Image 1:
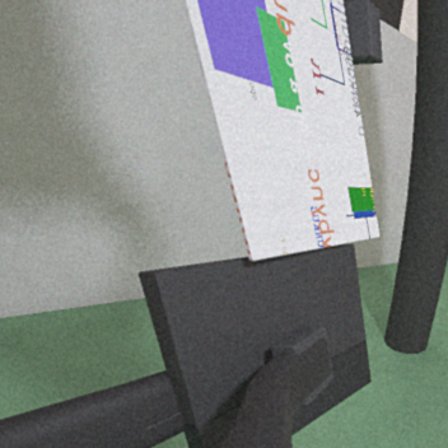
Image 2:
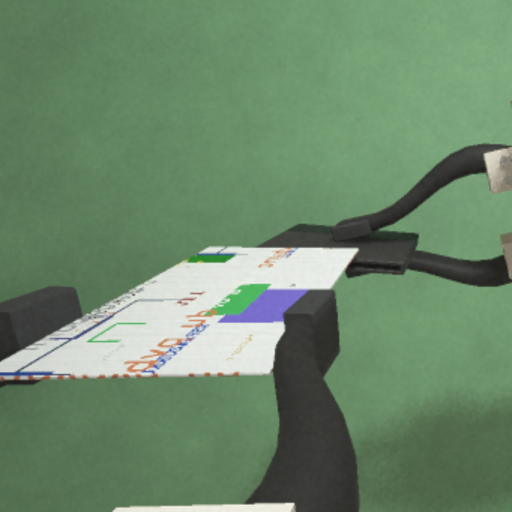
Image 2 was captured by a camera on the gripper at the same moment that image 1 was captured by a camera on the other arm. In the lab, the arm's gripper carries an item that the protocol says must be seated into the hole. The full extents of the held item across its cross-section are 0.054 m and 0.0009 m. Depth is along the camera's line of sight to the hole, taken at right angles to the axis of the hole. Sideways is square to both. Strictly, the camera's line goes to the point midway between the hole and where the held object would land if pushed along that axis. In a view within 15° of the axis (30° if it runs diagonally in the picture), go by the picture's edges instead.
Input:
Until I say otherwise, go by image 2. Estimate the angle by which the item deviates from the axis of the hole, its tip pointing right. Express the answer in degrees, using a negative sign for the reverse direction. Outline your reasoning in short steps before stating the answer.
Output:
Tip at [285, 248]
50 mm back along its center line: [218, 302]
If it were straight, that would be at [213, 295]
The difference has a component of 3.6 px right
At about 3.84 px/mm, that's 3.6 / 3.84 = 0.9 mm
Its back end leans asin(0.9 / 50) = 1° that way, so its tip points left
Answer: -1
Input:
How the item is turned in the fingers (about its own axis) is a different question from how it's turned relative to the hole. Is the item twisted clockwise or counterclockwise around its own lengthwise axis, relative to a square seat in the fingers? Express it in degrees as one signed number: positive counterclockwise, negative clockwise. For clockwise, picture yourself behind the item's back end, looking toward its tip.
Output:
0
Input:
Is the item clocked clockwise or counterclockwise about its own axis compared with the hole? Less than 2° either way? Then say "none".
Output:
counterclockwise
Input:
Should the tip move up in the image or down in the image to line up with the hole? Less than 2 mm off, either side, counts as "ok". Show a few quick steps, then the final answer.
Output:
Tip at [285, 248], hole at [327, 263]
Gap along the axis ≈ 0.7 mm
Pushed straight in, it lands at [286, 248]
Its miss has a component of 16.1 px up in the image
Scale that way ≈ 2.54 px/mm
Offset = 16.1 / 2.54 = 6.3 mm
Answer: down
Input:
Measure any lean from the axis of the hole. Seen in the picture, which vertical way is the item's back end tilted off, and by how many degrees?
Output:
Down, 3°
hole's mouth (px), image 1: [273, 254]
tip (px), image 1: [328, 246]
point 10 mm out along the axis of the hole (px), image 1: [266, 216]
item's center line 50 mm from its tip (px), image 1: [292, 61]
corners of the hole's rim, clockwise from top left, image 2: [253, 255], [399, 266], [399, 271], [253, 260]
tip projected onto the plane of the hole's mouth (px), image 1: [329, 248]
